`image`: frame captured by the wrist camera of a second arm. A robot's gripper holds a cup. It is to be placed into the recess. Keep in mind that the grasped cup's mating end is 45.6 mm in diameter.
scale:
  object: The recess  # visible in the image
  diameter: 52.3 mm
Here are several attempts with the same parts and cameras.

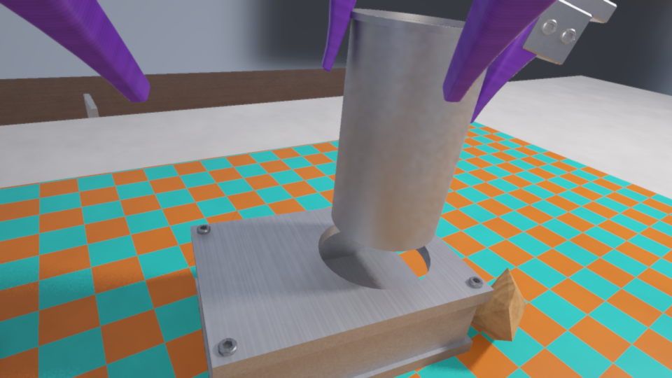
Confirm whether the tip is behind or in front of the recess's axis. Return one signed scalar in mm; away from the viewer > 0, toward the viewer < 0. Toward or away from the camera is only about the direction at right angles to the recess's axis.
-2.2
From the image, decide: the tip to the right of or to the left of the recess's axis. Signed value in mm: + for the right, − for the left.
1.3
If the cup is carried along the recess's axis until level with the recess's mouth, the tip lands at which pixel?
[376, 252]
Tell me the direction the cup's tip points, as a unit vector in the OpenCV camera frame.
[-0.11, 0.87, 0.47]

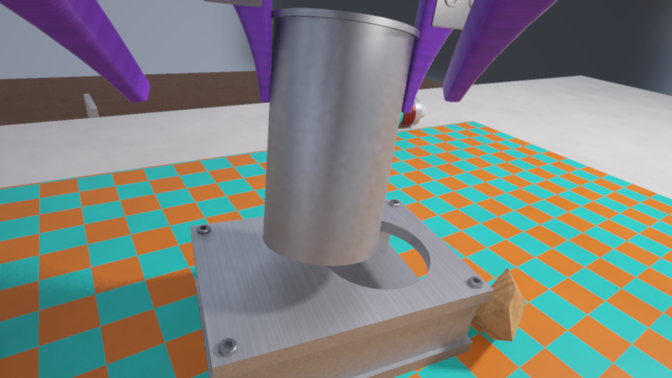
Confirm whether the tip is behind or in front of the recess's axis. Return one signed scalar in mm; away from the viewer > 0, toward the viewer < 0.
-20.0
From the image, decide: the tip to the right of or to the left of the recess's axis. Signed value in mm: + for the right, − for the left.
-23.7
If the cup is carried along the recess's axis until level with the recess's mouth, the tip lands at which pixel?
[317, 269]
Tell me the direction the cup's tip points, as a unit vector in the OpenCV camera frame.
[-0.12, 0.96, 0.27]

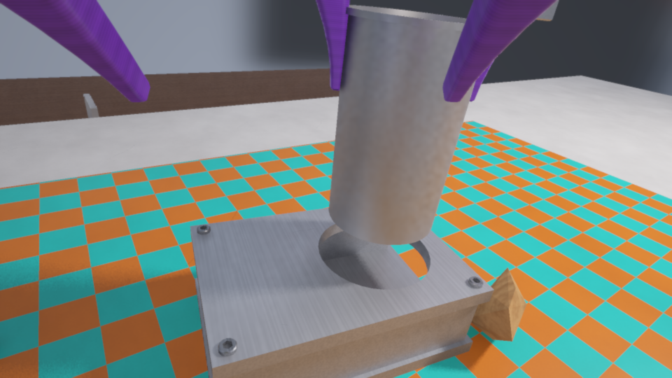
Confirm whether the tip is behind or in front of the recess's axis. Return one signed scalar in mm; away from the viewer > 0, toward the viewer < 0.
-0.1
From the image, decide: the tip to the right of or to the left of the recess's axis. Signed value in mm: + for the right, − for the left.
-0.4
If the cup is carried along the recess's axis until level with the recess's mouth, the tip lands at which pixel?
[373, 249]
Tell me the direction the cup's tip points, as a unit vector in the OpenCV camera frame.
[-0.11, 0.88, 0.47]

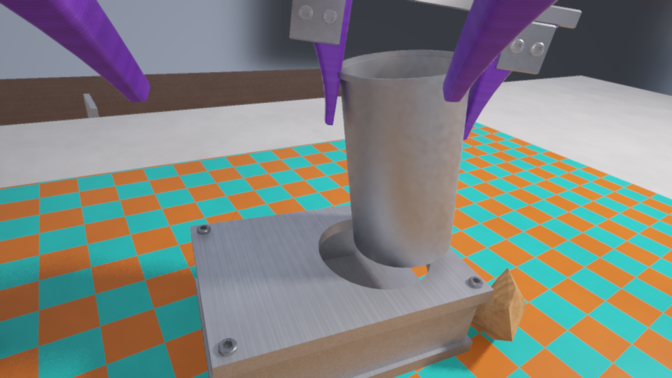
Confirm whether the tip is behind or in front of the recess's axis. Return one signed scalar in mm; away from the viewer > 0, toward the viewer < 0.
9.9
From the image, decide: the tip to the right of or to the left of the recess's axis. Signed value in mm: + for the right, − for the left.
11.0
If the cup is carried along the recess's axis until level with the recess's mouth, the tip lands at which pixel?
[399, 242]
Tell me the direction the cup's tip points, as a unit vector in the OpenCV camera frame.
[0.07, 0.87, 0.49]

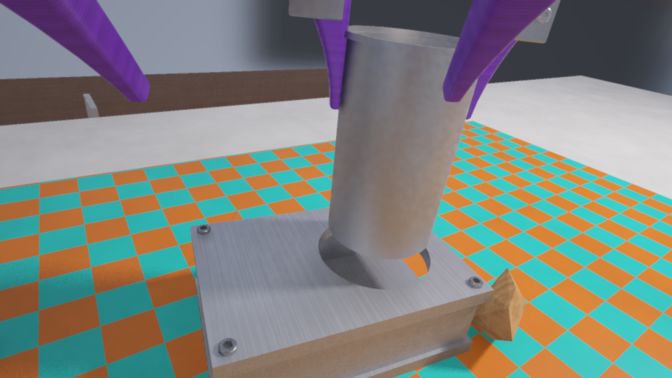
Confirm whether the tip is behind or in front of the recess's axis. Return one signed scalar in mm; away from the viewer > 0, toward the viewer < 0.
0.0
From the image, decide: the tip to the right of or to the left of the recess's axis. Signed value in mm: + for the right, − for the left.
0.0
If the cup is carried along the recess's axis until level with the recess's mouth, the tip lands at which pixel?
[374, 249]
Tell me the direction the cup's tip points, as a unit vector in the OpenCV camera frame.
[-0.11, 0.87, 0.47]
